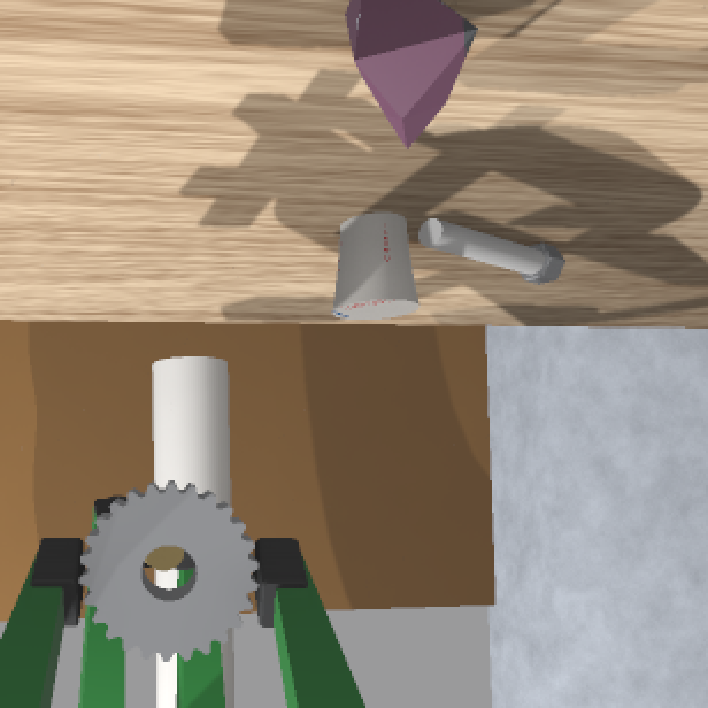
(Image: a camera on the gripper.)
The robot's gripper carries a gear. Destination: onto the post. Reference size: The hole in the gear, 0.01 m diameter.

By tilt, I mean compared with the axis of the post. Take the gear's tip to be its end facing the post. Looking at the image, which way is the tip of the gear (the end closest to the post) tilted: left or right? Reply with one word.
right
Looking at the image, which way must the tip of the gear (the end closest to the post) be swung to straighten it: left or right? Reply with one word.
left
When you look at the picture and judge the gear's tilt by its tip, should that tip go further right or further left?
The tip should go further left.
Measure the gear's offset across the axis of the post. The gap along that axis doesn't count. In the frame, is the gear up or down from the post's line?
It's down from the line in the frame.
